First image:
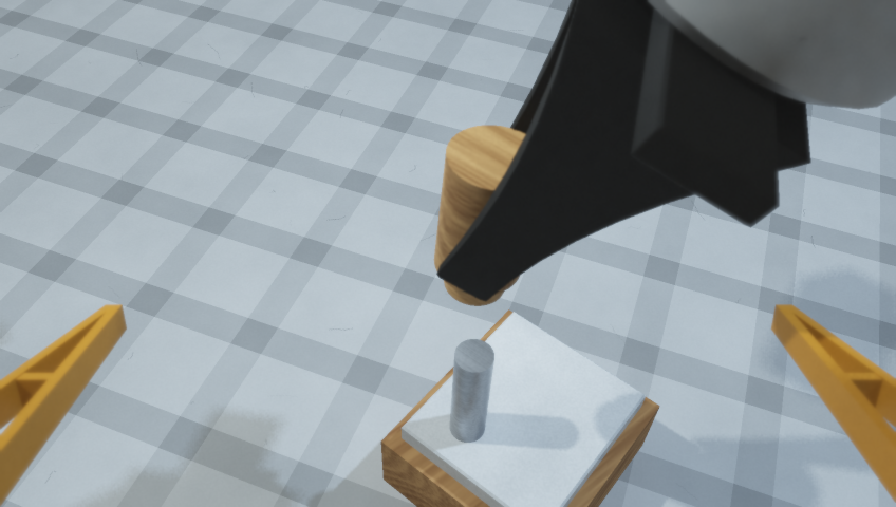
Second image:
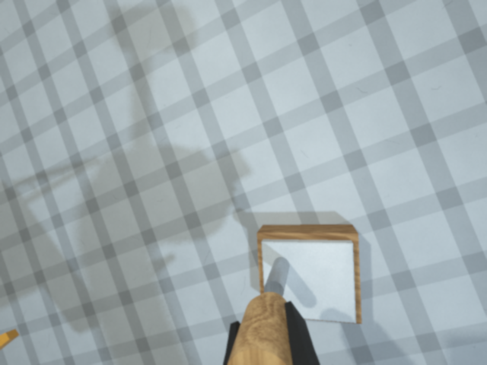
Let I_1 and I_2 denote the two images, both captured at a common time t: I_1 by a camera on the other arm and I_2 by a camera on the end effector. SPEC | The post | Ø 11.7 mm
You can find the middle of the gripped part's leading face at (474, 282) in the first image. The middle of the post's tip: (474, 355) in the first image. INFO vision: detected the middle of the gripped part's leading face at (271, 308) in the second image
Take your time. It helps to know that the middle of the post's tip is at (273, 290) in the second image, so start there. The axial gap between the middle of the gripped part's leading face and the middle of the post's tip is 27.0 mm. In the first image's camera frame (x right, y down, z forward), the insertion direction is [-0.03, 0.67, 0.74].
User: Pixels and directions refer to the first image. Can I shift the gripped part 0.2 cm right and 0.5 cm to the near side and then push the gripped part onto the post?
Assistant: No. Swing the gripped part's back end 3.0 deg left, pivoting on its leading end. Then make that move, and push it straight on.
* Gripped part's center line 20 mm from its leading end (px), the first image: (483, 230)
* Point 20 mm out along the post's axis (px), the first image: (478, 313)
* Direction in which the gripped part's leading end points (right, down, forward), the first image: [-0.09, 0.68, 0.73]
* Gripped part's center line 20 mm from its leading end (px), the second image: (267, 335)
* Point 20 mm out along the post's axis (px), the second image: (268, 308)
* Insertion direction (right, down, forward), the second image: [0.25, -0.06, 0.97]
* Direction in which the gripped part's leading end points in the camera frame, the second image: [0.20, -0.08, 0.98]
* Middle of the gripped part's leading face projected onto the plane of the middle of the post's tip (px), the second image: (278, 283)
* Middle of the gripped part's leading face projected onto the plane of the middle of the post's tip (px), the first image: (469, 341)
